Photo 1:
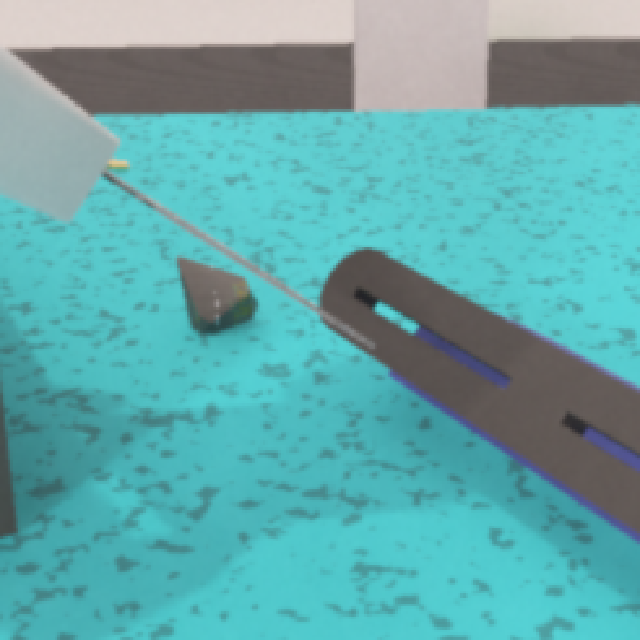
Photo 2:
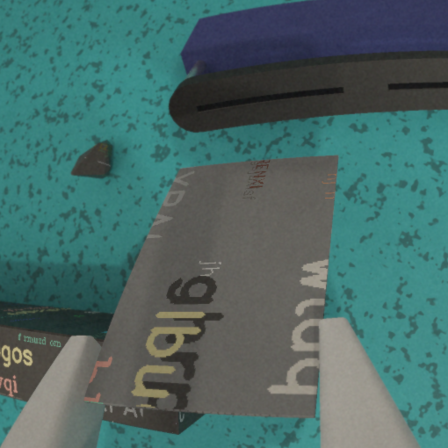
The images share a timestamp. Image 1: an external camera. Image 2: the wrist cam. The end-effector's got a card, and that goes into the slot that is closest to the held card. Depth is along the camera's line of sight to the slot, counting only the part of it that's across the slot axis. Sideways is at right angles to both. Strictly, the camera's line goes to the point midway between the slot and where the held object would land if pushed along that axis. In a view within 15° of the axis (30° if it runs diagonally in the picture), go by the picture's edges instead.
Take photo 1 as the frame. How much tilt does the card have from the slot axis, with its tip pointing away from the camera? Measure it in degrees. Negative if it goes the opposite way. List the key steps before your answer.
Tip at (305, 301)
50 mm back along its center line: (108, 175)
If it were straight, that would be at (114, 180)
The difference has a component of 7.1 px further from the camera
At about 2.71 px/mm, that's 7.1 / 2.71 = 2.6 mm
Its rear end leans asin(2.6 / 50) = 3° that way, so its tip points nearer to the camera
=> -3

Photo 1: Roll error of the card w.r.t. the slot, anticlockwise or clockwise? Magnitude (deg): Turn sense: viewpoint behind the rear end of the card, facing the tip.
0°

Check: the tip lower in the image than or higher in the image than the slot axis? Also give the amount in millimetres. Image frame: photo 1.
lower, 7.6 mm

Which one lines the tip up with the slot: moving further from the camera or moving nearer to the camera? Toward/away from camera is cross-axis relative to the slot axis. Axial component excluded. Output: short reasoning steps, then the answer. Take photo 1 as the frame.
Photo 1: tip at (305, 301), slot at (424, 334)
Photo 2: tip at (255, 161), slot at (267, 98)
Let g be the gap along the axis, d the offset away from photo 1's camera, and s the offset downward in photo 1
s ≈ 7.6 mm
In photo 1 it looks 23.4 mm out along the axis: 0.74 g + 0.67 d - 0.01 s = 23.4
In photo 2 it looks 1.8 mm across the axis (right is positive): -0.91 d + 0.41 s = 1.8
Solving: g = 30.4 mm, d = 1.4 mm
=> nearer

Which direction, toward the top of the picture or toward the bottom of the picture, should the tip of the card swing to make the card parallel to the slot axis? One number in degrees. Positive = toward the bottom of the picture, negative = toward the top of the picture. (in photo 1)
0
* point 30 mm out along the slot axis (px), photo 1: (331, 272)
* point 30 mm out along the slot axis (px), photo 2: (255, 140)
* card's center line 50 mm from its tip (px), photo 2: (219, 277)
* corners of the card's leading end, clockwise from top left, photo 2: (184, 167), (334, 154), (334, 157), (184, 169)
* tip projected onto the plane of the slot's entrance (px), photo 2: (267, 116)
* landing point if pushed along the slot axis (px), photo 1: (401, 361)
